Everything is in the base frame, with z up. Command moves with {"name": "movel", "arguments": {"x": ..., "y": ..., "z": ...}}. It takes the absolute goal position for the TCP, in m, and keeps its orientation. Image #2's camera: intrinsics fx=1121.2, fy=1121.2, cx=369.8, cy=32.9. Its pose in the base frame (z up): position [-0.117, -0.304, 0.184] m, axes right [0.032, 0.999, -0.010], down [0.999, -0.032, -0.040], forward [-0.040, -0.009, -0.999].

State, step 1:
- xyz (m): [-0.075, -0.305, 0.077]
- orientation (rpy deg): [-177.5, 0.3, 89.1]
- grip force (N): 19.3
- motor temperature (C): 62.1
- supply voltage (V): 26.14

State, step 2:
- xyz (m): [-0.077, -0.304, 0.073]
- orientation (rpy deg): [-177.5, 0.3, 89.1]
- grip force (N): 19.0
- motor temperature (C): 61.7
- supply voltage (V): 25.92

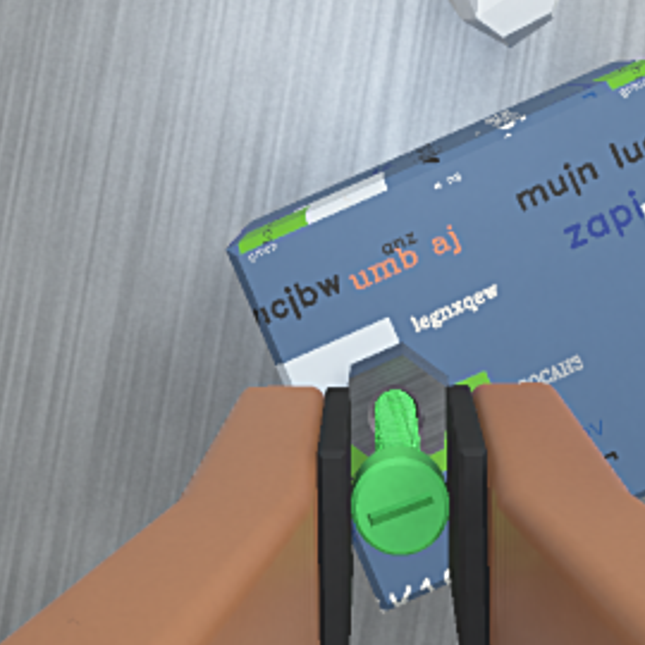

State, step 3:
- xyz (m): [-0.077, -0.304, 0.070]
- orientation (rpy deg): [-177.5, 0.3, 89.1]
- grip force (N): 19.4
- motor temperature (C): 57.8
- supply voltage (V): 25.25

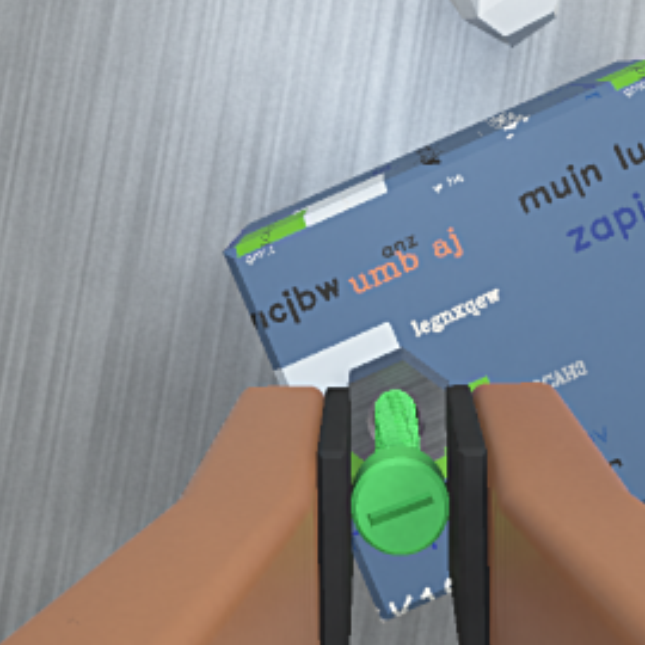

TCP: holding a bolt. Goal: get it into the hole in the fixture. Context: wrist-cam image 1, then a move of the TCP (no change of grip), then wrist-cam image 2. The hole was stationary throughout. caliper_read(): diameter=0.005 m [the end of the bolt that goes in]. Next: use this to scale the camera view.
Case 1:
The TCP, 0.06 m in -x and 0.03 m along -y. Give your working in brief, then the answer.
Now at [-0.077, -0.304, 0.070]
Move by [-0.060, -0.030, 0.000]
x: -0.077 - 0.060 = -0.137
y: -0.304 - 0.030 = -0.334
z: 0.070 + 0.000 = 0.070
Final answer: {"name": "movel", "arguments": {"x": -0.137, "y": -0.334, "z": 0.070}}
